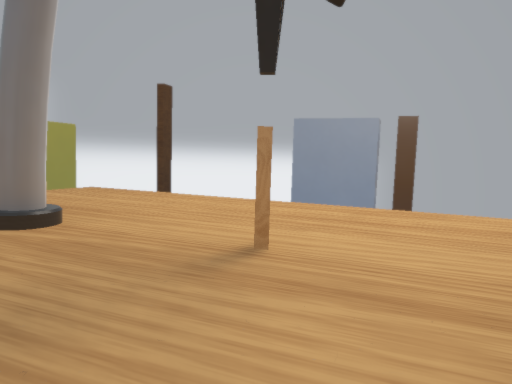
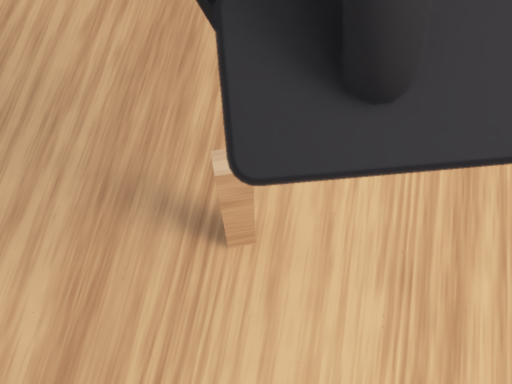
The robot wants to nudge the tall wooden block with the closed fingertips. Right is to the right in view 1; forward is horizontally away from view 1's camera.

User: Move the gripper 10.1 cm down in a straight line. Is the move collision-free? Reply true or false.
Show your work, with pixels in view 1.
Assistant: Path of the gripper's tip: (267, 73) to (264, 170)
Height above the table: 17.9 cm to 7.9 cm
After 7.4 cm, a finger hits the tall wooden block at (272, 128).
Answer: false
